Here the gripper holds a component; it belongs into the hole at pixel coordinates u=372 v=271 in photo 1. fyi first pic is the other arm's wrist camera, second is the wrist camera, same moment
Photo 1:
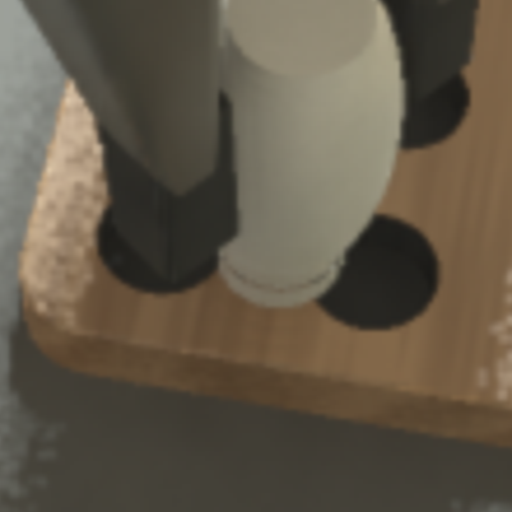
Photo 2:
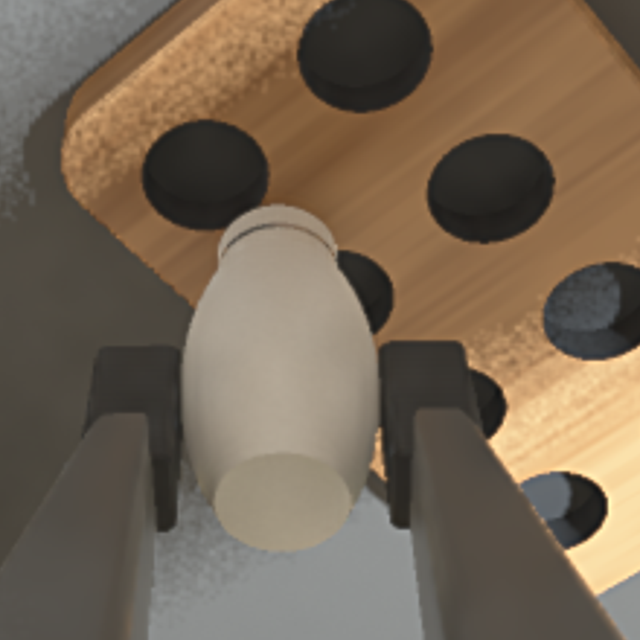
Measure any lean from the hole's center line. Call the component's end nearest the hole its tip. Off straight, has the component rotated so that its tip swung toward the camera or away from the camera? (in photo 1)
Away from the camera

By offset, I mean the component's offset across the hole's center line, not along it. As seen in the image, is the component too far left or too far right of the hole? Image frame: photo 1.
Too far left
